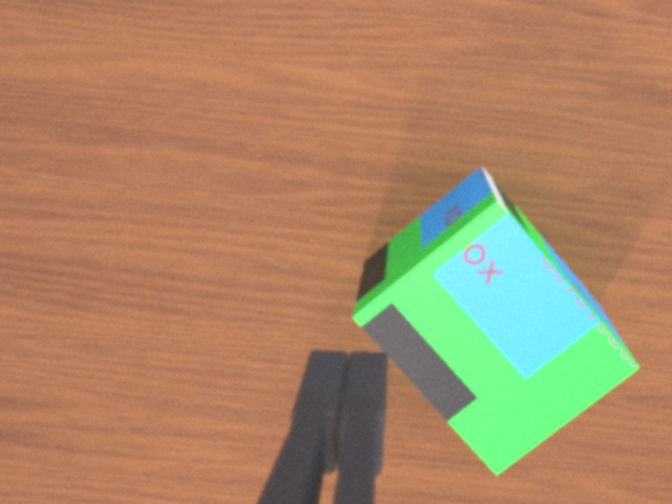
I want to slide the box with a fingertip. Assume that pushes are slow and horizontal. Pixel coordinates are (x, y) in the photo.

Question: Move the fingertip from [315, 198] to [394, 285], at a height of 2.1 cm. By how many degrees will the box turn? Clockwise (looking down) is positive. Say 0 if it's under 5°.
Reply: -11
